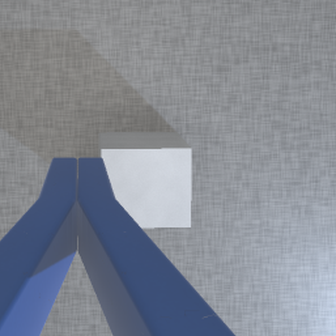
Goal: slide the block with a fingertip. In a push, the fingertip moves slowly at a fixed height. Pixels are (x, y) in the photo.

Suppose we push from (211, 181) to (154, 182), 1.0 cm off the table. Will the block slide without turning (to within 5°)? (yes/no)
no
